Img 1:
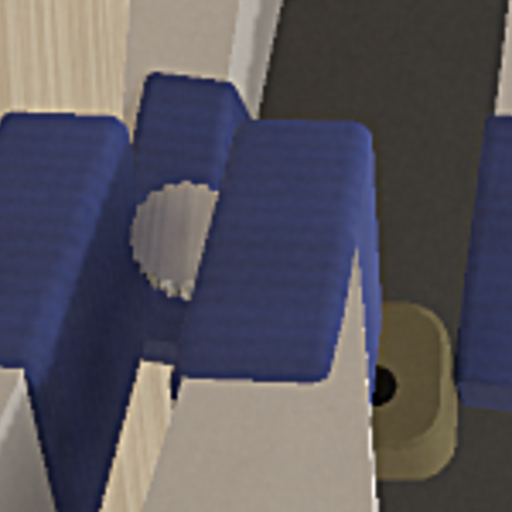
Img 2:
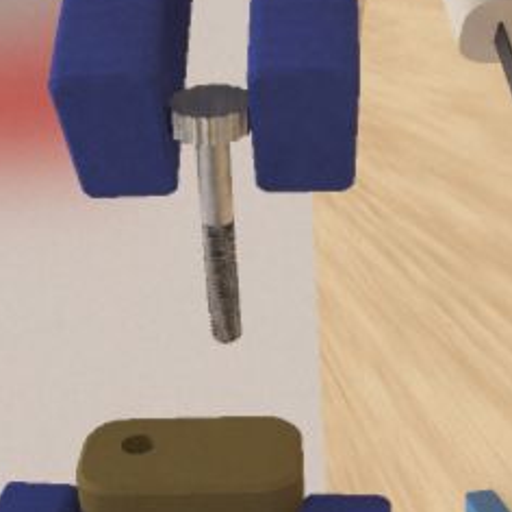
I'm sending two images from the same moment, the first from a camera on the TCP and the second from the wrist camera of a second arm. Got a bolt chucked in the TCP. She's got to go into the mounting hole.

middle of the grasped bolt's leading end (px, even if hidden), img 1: [237, 358]
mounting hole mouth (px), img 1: [376, 385]
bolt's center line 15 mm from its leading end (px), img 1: [205, 284]
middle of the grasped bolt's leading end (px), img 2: [226, 335]
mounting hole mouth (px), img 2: [138, 444]
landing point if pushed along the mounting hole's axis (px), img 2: [234, 438]
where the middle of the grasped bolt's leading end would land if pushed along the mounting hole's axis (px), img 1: [259, 390]
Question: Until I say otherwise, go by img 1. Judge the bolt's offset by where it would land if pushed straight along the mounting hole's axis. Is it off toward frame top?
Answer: No
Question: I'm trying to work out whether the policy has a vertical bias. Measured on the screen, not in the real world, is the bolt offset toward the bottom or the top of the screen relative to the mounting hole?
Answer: Bottom
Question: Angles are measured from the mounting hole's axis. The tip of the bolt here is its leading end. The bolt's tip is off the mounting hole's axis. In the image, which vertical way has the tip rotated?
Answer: Down
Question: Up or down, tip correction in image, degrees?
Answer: Up 6.9°
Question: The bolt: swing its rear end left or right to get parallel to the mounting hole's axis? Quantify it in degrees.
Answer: 0.1° left
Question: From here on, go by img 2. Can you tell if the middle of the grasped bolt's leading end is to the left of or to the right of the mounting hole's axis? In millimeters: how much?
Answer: 10 mm right
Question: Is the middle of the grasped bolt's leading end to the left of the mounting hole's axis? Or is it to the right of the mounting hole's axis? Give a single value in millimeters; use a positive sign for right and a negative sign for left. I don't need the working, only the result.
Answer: 10
